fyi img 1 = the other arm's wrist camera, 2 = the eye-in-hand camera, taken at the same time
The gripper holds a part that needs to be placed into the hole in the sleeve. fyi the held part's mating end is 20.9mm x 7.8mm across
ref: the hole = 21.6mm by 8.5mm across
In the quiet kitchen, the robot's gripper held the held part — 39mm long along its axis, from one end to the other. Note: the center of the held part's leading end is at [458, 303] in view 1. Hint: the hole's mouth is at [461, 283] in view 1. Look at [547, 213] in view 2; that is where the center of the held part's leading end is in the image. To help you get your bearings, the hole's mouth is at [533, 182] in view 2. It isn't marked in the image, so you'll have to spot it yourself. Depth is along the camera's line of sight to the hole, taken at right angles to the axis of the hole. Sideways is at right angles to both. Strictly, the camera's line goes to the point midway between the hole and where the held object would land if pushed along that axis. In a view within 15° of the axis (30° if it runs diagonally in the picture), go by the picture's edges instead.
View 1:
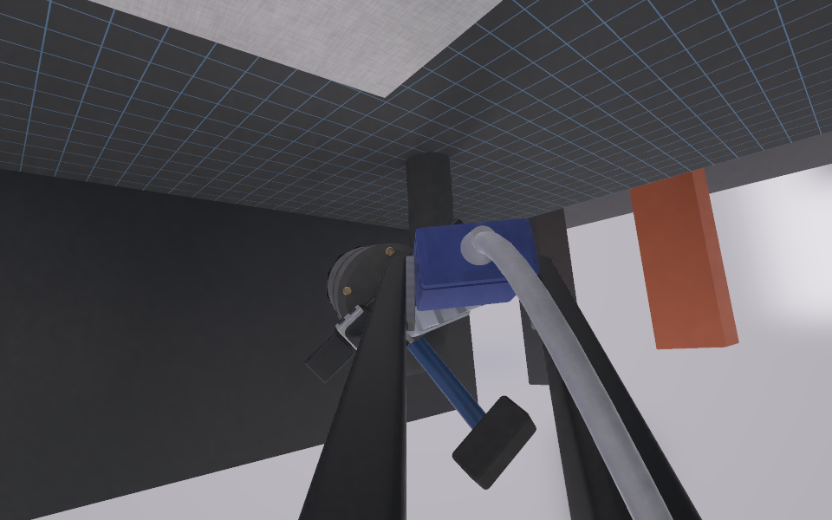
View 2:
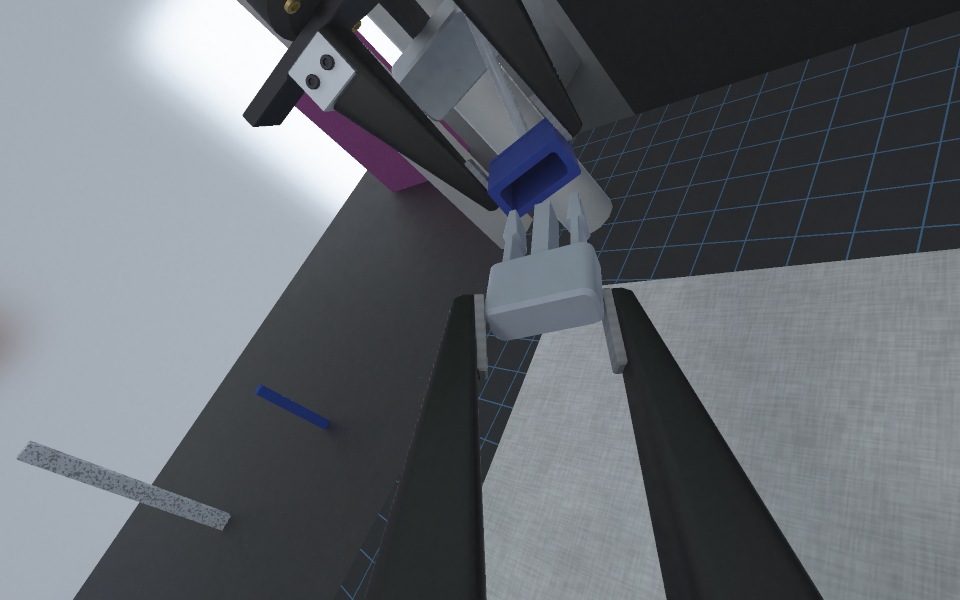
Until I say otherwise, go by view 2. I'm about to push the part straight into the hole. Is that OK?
Not yet. Tilt the part's rear end 7 degrees right and 10 degrees toward the camera, pivoting on its tip. Roll it 17 degrees counterclockwise, as seen from its rear end. Shift the part 2.5 mm left and 1.3 mm away from the camera. Then slide it straight in.
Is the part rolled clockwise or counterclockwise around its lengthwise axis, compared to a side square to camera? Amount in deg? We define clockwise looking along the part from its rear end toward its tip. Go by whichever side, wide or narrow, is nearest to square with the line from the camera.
21 degrees counterclockwise
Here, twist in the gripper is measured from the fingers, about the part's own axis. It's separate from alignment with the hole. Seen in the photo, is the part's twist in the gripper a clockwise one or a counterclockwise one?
It's a counterclockwise twist.
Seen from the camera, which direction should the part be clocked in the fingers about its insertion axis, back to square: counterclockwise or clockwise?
clockwise
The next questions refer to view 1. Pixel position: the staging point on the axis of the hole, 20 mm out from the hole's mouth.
[453, 299]
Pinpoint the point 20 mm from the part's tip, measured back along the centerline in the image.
[442, 310]
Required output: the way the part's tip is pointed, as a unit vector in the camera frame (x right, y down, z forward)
[0.23, -0.24, -0.94]
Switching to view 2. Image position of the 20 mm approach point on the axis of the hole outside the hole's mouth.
[537, 208]
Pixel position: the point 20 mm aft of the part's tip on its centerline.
[544, 262]
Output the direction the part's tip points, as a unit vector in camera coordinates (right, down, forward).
[0.12, -0.70, 0.70]
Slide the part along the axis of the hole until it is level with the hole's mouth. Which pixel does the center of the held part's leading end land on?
[540, 177]
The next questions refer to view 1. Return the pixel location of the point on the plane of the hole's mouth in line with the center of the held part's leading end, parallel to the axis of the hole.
[470, 282]
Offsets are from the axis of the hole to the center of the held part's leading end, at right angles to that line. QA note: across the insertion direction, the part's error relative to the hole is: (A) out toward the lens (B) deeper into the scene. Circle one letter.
B
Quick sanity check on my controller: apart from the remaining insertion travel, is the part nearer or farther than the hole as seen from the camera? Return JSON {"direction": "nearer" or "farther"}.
{"direction": "farther"}
